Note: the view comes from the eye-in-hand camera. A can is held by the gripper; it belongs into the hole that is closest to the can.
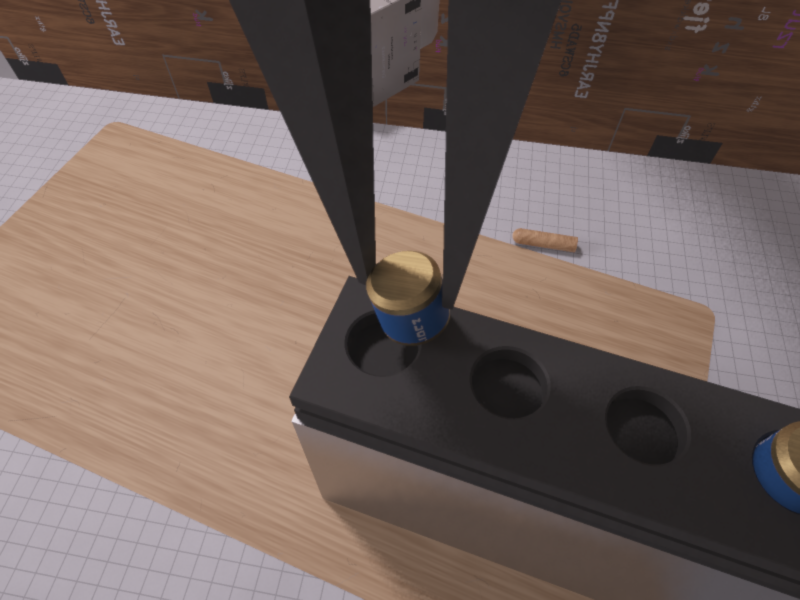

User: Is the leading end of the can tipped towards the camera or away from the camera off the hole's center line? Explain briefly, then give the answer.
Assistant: Leading end at (416,319)
20 mm back along its center line: (404,282)
If it were straight, that would be at (418,285)
The difference has a component of 3.5 px away from the camera
At about 2.7 px/mm, that's 3.5 / 2.7 = 1.3 mm
Its tail end leans asin(1.3 / 20) = 4° that way, so its leading end points towards the camera
So: Towards

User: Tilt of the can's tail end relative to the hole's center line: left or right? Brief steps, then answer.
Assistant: Leading end at (416,319)
20 mm back along its center line: (404,282)
If it were straight, that would be at (418,285)
The difference has a component of 14.7 px left
At about 3.29 px/mm, that's 14.7 / 3.29 = 4.5 mm
Its tail end leans asin(4.5 / 20) = 13° that way, so its leading end points right
So: Left

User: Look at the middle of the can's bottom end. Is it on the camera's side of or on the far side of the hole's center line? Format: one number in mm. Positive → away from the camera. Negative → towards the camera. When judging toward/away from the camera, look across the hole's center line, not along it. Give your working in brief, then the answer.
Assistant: Leading end at (416,319), hole at (383,341)
Gap along the axis ≈ 4.4 mm
Pushed straight in, it lands at (416,326)
Its miss has a component of 15.9 px away from the camera
Scale that way ≈ 2.59 px/mm
Offset = 15.9 / 2.59 = 6.1 mm
So: 6.1

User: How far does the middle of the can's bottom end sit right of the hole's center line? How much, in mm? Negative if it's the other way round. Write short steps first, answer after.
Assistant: Leading end at (416,319), hole at (383,341)
Gap along the axis ≈ 4.4 mm
Pushed straight in, it lands at (416,326)
Its miss has a component of 32.8 px right
Scale that way ≈ 2.98 px/mm
Offset = 32.8 / 2.98 = 11.0 mm
So: 11.0

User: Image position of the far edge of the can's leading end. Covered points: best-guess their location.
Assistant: (416,296)

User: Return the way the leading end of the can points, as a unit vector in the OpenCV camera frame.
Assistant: [0.21, 0.59, 0.78]

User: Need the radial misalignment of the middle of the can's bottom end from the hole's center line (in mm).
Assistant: 12.6
